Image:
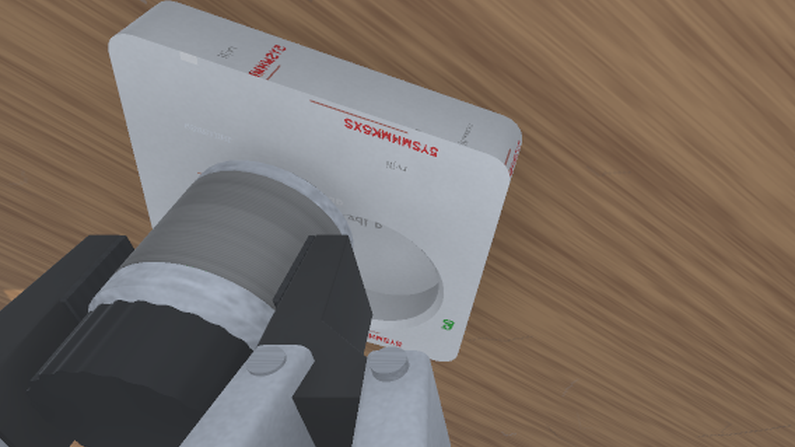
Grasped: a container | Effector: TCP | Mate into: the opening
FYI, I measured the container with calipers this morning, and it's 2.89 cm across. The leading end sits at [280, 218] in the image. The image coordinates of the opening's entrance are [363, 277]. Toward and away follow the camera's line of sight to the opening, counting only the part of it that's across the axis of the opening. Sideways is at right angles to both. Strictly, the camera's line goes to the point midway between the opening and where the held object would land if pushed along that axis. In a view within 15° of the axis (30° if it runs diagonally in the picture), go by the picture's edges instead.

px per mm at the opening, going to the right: 5.0
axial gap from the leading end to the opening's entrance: 2.7 mm
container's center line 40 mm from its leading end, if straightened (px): [161, 395]
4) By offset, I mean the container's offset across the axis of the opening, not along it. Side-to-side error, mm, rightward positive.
-18.7 mm
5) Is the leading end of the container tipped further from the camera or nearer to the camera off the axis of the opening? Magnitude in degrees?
0.0°
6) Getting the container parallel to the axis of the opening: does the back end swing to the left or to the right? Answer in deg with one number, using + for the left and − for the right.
0.0
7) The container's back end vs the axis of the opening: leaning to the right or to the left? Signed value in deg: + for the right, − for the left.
0.0
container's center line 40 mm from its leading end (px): [161, 395]
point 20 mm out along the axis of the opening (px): [326, 352]
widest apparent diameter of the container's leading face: 146 px
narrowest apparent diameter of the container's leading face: 86 px
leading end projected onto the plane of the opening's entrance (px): [286, 209]
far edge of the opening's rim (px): [338, 313]
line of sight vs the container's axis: 50.0°
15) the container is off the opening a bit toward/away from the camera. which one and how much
toward, 7.9 mm
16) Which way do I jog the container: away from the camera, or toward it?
away
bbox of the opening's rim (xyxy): [288, 220, 436, 325]
